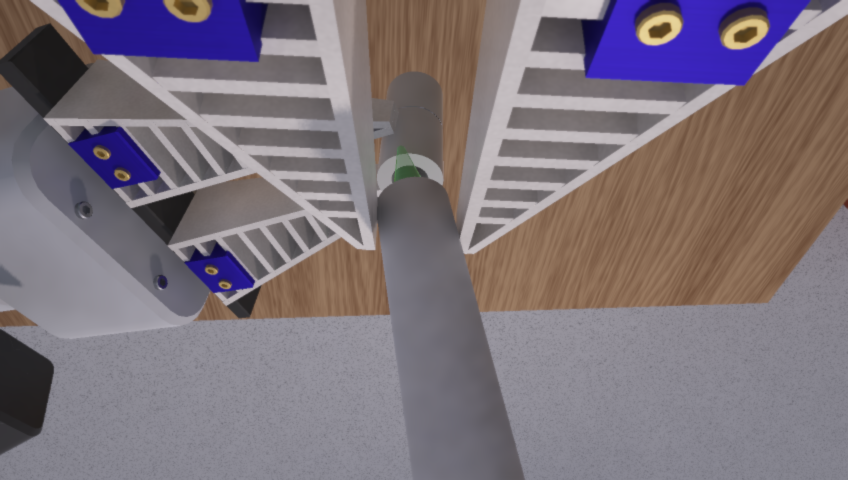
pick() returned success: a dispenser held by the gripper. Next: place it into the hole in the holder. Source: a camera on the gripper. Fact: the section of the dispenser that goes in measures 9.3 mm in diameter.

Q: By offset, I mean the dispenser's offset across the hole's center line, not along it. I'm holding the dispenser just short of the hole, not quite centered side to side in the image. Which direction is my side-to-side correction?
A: Rightward.

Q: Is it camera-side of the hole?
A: Yes.

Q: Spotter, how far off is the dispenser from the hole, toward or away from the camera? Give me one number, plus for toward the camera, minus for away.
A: +10.4 mm

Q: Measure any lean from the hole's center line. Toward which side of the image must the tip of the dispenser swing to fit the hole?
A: Right
